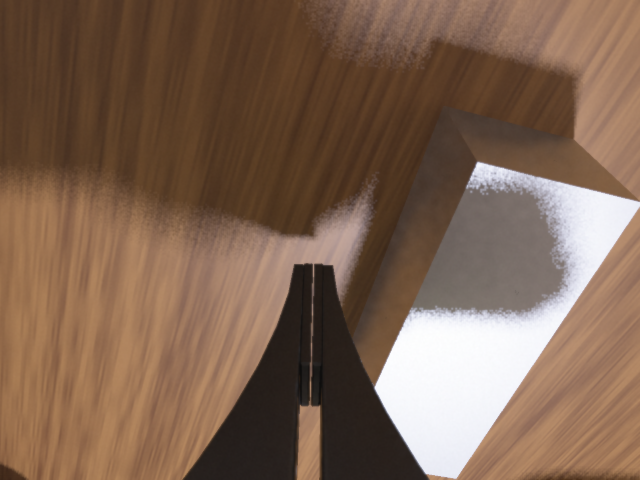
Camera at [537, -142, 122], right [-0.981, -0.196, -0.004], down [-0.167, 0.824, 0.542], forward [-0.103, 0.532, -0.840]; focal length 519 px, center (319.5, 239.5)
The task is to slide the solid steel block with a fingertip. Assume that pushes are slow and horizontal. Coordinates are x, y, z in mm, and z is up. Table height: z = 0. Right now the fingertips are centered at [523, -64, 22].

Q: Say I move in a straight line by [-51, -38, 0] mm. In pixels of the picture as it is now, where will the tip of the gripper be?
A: [577, 186]

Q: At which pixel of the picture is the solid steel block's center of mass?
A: [450, 310]

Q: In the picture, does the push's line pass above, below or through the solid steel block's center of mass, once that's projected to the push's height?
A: Above it

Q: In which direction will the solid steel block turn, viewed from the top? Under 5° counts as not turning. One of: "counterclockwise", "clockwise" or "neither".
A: clockwise

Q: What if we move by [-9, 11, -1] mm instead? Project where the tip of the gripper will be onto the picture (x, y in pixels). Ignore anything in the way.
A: [340, 322]

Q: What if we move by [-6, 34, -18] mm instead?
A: [311, 338]

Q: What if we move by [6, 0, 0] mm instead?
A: [287, 282]
